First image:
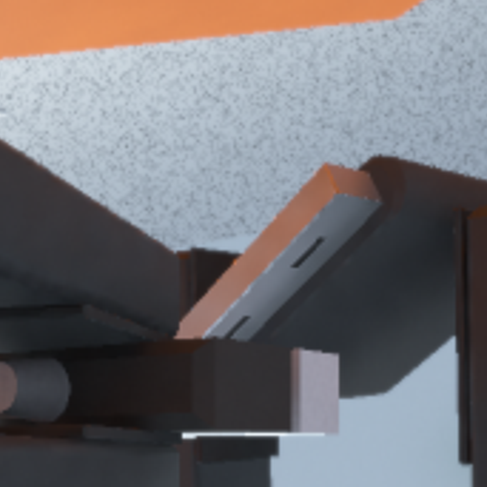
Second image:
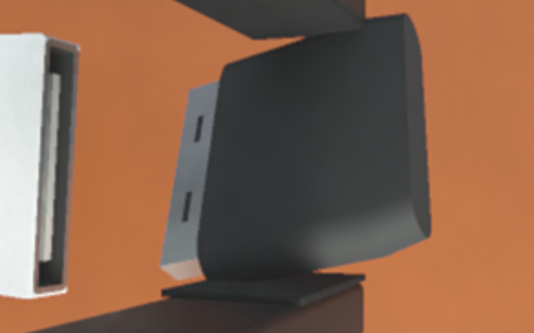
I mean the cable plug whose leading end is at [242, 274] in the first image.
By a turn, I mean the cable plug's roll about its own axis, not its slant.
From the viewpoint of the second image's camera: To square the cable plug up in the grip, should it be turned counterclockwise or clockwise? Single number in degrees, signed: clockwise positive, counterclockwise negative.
-31
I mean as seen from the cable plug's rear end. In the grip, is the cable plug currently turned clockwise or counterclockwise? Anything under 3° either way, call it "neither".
Clockwise
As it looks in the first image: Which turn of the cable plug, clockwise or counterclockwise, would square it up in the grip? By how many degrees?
31° clockwise
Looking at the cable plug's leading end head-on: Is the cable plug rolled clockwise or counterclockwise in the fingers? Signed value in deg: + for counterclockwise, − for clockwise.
31
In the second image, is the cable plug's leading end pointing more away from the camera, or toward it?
Away
